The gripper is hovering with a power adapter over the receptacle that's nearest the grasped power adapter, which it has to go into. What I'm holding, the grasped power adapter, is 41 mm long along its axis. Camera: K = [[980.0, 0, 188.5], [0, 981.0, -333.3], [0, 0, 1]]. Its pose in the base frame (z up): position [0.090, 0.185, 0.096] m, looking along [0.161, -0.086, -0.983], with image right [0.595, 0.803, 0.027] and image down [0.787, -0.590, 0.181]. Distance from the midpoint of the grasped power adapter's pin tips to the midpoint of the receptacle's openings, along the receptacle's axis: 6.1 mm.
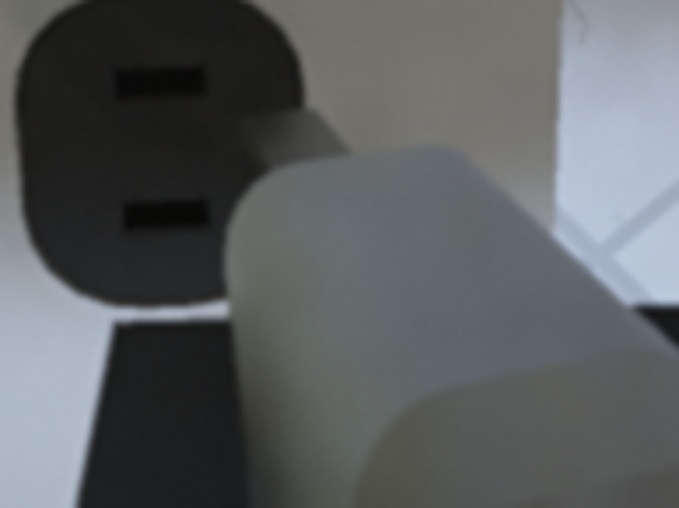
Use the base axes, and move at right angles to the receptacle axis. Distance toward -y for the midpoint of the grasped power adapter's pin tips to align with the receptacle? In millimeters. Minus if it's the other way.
7.5

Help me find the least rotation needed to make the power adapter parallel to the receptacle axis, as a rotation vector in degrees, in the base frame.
[16, 3, 0]

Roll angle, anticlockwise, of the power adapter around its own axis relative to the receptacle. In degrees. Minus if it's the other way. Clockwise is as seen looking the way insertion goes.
-2

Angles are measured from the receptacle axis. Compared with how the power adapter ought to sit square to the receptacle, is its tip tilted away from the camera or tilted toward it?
Away from the camera

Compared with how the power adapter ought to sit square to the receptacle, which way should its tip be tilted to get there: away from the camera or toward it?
Toward it

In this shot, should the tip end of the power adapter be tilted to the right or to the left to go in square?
It should be tilted to the right.

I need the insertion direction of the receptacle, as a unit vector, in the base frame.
[0.00, 0.00, -1.00]

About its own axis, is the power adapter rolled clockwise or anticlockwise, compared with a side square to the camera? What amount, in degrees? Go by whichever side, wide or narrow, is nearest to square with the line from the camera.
Clockwise, 29 degrees

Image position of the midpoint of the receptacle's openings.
[162, 152]

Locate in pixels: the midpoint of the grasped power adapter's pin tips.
[279, 200]

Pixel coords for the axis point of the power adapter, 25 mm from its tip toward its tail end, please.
[418, 430]

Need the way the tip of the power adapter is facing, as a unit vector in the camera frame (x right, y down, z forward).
[-0.22, 0.03, 0.98]

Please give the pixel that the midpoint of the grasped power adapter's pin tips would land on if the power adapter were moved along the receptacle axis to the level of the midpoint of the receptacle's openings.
[270, 149]
